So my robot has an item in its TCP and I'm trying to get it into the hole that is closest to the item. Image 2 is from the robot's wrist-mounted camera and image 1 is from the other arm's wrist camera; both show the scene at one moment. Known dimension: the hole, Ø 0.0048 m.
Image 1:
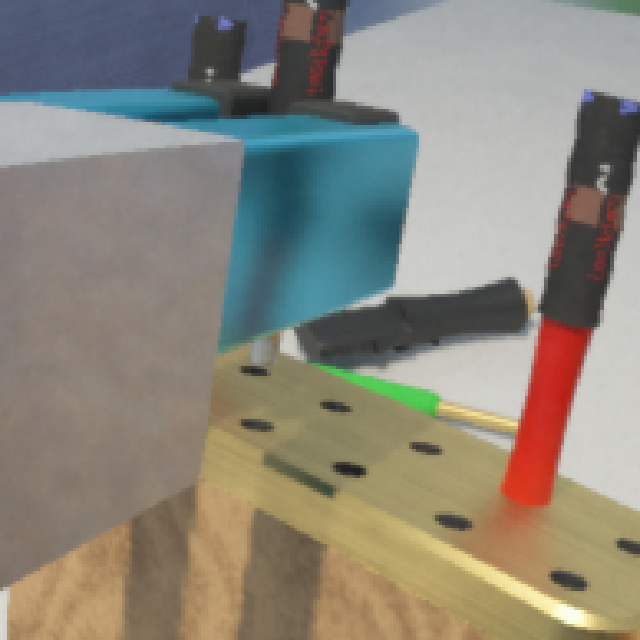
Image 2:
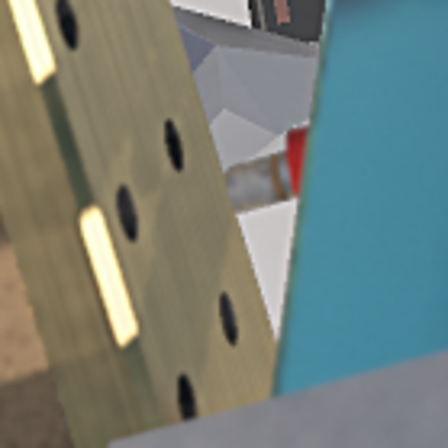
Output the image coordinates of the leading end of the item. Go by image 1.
x=263, y=361
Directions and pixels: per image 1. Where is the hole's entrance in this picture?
x=257, y=424
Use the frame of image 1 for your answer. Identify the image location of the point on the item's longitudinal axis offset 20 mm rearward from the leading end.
x=283, y=224
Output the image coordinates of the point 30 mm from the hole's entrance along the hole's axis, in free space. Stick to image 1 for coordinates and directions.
x=287, y=224
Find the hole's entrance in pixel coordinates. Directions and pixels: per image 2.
x=127, y=213
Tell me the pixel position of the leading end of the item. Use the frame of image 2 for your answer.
x=233, y=190
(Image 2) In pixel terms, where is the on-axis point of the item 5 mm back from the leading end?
x=287, y=175
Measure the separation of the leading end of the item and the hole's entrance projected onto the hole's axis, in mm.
10.0
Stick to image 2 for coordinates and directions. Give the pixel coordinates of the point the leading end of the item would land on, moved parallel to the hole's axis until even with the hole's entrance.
x=125, y=220
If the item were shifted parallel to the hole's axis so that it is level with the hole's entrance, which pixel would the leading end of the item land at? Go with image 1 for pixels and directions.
x=253, y=426
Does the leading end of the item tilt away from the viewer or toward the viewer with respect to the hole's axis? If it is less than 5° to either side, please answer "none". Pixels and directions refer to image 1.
none
